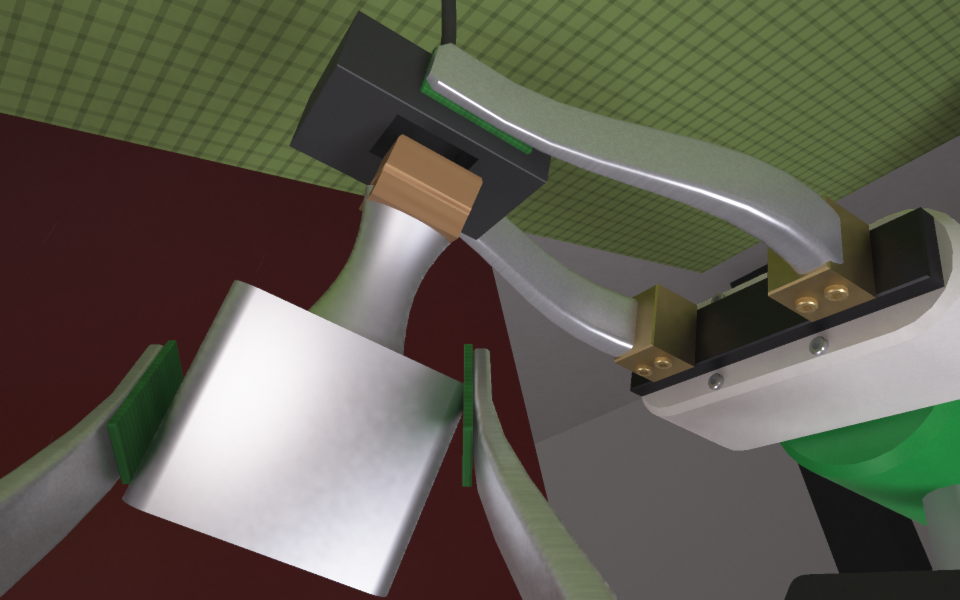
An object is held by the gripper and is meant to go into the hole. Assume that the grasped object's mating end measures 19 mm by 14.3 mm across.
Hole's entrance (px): (423, 155)
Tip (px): (433, 165)
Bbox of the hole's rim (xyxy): [368, 114, 478, 192]
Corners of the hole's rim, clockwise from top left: (397, 114), (478, 159), (445, 192), (368, 151)
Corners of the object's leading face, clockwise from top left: (402, 134), (481, 178), (461, 194), (387, 154)
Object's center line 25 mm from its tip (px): (384, 271)
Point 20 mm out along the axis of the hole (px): (401, 229)
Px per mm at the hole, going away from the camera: 3.0
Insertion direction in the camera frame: [0.18, -0.85, 0.50]
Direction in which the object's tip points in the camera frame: [0.38, -0.90, 0.23]
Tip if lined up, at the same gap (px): (418, 170)
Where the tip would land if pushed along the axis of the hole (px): (437, 150)
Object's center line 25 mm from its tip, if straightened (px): (406, 264)
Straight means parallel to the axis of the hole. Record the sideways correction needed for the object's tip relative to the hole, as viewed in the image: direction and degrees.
Left, 8.5°
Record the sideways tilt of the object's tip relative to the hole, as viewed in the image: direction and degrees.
Right, 8.5°
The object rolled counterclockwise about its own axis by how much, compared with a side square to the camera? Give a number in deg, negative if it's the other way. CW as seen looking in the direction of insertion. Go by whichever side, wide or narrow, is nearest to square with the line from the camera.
-7.6
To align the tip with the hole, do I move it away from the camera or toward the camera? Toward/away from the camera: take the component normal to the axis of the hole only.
Away
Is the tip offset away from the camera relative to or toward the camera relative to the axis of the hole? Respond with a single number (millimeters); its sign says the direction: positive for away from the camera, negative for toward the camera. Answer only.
-3.0
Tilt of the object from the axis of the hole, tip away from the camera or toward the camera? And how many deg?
17.5 deg toward
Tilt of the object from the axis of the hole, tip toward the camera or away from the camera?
Toward
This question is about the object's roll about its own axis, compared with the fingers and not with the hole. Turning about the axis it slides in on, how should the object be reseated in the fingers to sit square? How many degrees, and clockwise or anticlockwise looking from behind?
19.8 degrees anticlockwise
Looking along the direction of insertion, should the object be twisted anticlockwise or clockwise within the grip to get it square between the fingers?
anticlockwise
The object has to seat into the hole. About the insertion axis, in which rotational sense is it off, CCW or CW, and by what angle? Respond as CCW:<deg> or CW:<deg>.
CCW:5.6
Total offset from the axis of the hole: 4.0 mm
